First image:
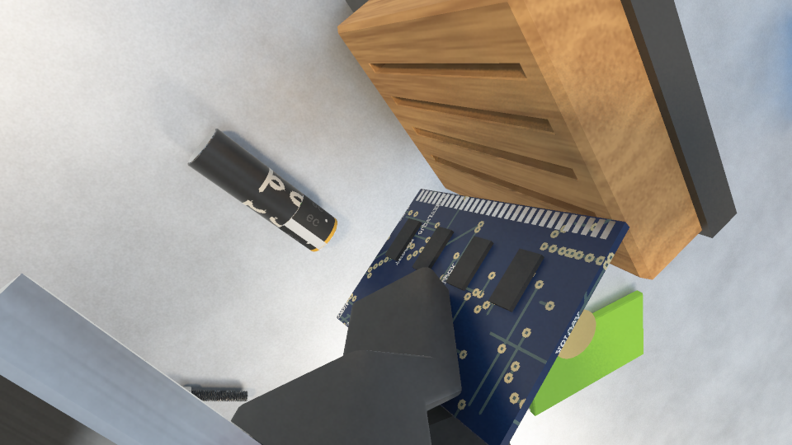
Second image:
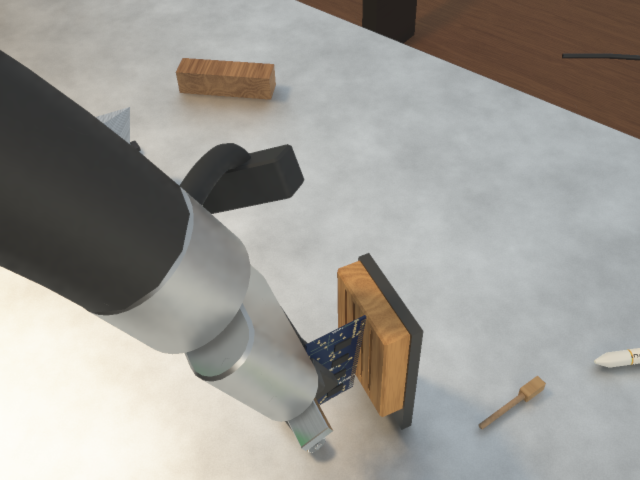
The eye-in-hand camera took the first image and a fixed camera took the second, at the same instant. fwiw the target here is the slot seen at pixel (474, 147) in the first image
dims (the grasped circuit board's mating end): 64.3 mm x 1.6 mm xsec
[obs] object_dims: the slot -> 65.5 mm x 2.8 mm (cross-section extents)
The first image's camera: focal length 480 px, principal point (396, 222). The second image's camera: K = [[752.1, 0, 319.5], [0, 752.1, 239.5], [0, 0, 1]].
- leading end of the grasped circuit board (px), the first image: (498, 202)
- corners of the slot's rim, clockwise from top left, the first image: (412, 127), (571, 169), (577, 181), (417, 134)
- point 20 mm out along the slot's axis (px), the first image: (413, 203)
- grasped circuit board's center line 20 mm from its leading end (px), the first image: (452, 277)
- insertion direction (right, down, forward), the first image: [0.73, -0.67, 0.12]
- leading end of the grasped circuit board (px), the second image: (358, 352)
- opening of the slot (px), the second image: (361, 348)
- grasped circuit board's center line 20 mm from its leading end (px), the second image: (332, 366)
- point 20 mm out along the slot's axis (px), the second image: (332, 360)
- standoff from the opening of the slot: 0.6 cm
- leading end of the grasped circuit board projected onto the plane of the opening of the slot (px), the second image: (368, 348)
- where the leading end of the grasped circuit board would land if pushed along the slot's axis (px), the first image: (519, 183)
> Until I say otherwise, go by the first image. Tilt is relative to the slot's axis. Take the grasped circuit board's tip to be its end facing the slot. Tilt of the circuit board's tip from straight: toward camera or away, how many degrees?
Away, 2°
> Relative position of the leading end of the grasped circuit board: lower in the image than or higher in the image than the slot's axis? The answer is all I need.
lower
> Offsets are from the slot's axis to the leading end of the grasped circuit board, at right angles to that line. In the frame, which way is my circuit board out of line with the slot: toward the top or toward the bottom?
bottom
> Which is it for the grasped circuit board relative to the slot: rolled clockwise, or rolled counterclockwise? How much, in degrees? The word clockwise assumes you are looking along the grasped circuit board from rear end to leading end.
counterclockwise, 2 degrees
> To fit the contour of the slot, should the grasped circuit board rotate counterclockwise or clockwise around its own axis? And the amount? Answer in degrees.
clockwise, 2 degrees
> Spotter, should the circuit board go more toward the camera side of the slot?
No
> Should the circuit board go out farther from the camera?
Yes
